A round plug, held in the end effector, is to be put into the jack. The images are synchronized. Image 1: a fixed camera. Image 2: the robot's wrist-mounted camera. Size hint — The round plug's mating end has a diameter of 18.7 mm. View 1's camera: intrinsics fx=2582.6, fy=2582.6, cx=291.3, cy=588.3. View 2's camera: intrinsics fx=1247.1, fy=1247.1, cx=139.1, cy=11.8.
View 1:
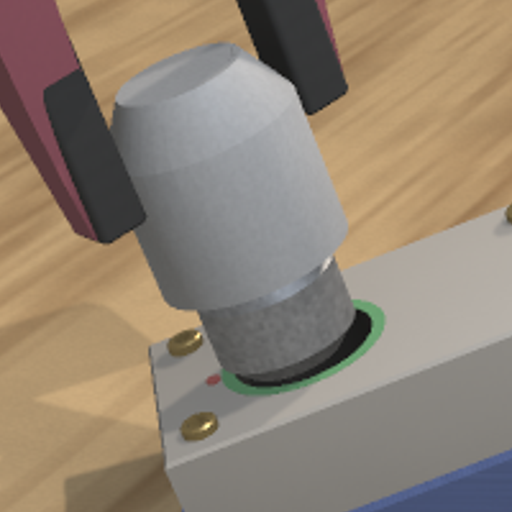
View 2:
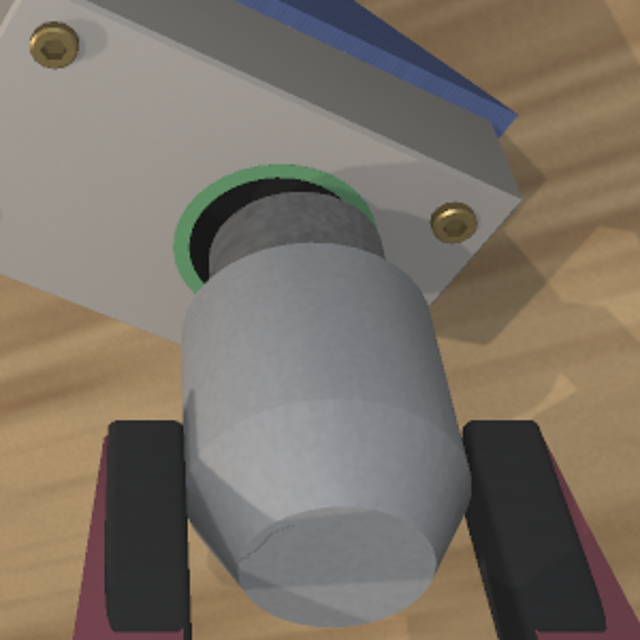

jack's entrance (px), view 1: (302, 346)
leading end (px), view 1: (294, 353)
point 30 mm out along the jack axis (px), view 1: (218, 141)
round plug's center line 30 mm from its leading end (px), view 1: (207, 145)
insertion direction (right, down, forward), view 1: [0.35, 0.79, 0.50]
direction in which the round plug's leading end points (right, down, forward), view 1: [0.36, 0.81, 0.47]
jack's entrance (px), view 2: (275, 245)
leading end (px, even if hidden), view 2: (293, 240)
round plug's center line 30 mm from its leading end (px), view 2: (323, 470)
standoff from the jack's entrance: 0.3 mm
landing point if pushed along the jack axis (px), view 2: (293, 238)
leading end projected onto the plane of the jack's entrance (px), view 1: (295, 356)

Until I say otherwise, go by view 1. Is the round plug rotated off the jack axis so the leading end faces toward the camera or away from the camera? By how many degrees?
toward, 2°

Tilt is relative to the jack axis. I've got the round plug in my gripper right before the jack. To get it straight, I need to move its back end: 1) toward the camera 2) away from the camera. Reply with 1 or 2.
1

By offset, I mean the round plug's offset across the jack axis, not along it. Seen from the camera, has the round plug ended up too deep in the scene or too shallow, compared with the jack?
Too shallow

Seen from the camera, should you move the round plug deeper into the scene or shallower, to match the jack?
Deeper
